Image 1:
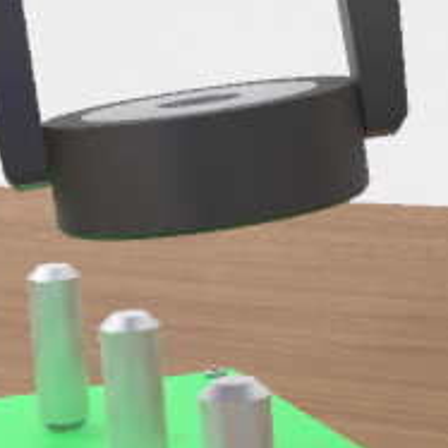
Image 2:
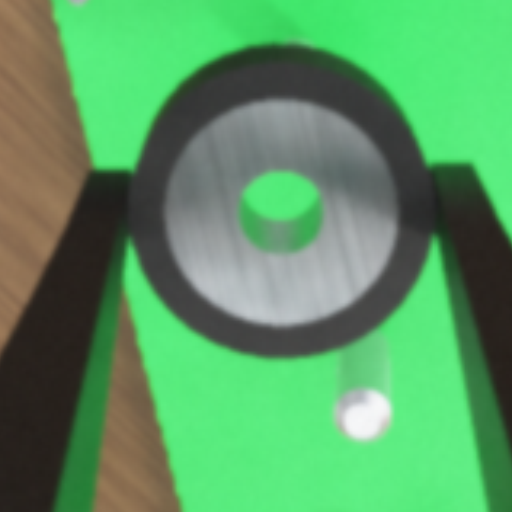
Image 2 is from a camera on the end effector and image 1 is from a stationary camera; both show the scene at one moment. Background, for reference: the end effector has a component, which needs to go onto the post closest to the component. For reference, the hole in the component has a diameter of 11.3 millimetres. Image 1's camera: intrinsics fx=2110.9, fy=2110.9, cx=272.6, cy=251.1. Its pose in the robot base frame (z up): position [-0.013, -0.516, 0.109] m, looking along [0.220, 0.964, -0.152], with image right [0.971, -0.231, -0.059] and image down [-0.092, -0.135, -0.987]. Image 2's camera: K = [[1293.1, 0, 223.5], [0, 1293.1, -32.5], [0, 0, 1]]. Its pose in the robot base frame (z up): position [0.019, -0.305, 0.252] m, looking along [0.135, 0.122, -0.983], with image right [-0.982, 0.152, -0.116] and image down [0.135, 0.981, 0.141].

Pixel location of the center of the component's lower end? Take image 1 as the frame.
(214, 209)

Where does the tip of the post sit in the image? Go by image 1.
(233, 379)

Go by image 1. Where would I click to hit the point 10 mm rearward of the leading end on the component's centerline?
(203, 132)

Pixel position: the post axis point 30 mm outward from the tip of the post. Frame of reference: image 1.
(219, 146)

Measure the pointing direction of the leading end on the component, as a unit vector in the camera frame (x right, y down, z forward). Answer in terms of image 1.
[0.14, 0.98, 0.16]

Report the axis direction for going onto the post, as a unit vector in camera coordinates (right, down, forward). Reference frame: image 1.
[0.06, 0.99, 0.15]

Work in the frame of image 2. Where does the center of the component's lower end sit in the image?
(280, 181)

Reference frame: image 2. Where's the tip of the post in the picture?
(285, 100)

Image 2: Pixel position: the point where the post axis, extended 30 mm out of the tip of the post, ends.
(270, 154)

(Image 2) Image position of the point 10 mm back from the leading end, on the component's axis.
(280, 203)

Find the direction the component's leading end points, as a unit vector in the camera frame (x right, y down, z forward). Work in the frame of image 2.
[0.04, -0.14, 0.99]

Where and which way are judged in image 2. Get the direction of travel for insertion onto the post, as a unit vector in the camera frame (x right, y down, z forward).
[0.12, -0.14, 0.98]

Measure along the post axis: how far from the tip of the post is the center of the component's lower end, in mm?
21 mm

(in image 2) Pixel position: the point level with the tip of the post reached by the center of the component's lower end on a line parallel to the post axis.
(290, 140)

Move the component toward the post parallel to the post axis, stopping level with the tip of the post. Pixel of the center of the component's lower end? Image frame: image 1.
(225, 370)

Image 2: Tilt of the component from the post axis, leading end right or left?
Left

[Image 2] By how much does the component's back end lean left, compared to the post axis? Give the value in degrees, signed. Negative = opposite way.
-4

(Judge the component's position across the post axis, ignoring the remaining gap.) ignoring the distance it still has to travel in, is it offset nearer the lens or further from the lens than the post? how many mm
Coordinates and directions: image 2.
further from the lens, 6 mm

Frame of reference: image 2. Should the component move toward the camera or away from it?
toward

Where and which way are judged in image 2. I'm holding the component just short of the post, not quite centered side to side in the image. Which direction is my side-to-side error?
Rightward.

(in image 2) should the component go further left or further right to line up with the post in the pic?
further left

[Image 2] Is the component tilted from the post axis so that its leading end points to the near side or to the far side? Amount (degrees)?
Far side, 1°

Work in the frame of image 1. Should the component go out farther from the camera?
No

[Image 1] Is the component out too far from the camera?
Yes

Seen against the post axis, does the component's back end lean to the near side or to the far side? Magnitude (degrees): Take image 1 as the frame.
0°
